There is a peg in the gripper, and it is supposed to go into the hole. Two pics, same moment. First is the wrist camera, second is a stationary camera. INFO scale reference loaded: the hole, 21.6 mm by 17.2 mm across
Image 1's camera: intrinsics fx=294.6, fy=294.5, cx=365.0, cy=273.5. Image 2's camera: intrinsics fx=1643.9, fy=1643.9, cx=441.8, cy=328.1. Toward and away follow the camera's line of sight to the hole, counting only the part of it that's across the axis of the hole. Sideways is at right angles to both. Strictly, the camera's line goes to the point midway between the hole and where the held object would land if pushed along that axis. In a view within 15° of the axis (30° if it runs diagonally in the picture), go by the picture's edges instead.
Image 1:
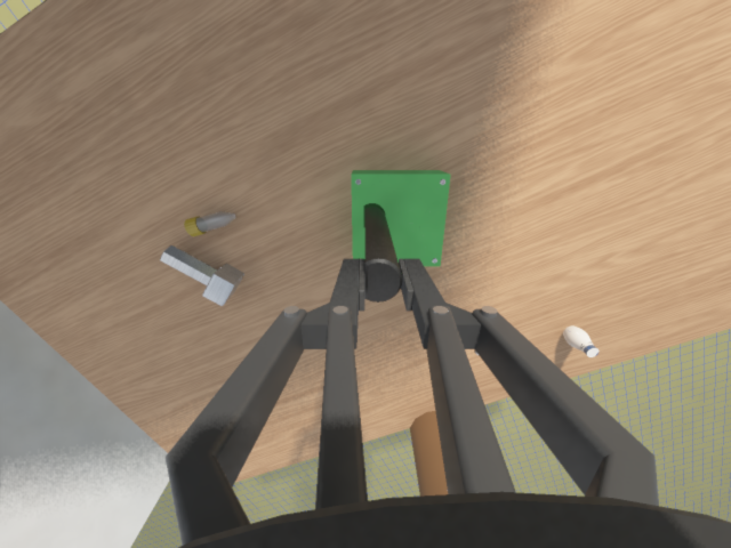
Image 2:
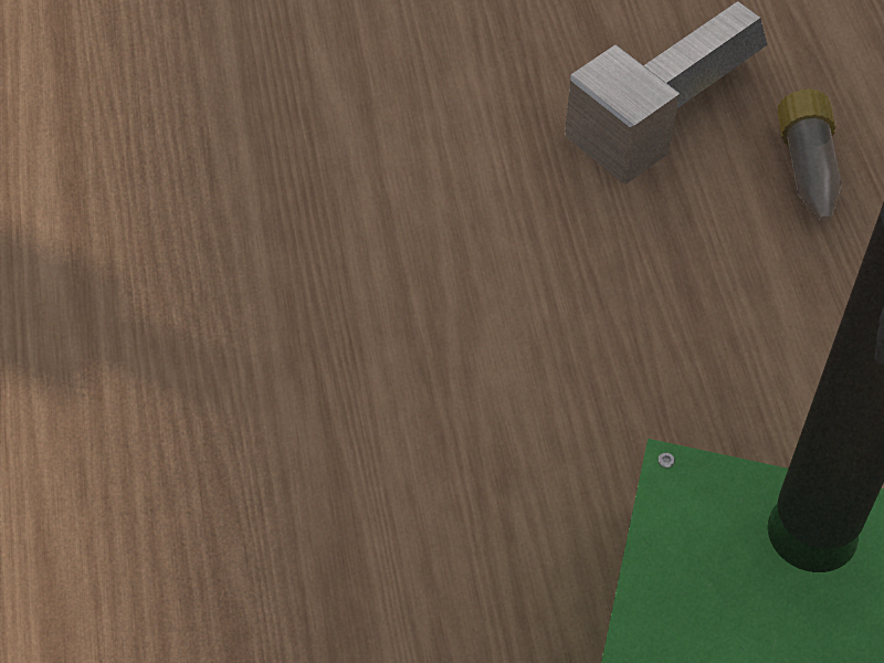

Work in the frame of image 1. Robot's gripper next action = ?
It's lined up and straight, so guide it straight in.
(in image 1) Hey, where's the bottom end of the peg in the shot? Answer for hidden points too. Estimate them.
(372, 220)
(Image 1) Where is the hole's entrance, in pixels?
(372, 216)
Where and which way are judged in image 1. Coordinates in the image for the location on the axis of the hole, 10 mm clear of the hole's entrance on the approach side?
(372, 219)
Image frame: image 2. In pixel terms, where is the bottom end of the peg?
(820, 512)
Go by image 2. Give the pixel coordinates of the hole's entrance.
(812, 531)
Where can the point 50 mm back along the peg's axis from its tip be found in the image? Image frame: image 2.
(867, 396)
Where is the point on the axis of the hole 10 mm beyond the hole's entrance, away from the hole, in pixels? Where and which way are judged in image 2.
(821, 511)
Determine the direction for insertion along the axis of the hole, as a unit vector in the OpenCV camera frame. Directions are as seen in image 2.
[-0.01, 0.57, 0.82]
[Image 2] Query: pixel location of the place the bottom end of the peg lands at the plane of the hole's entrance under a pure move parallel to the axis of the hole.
(812, 532)
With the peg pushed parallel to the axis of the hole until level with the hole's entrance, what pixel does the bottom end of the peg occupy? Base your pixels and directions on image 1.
(372, 216)
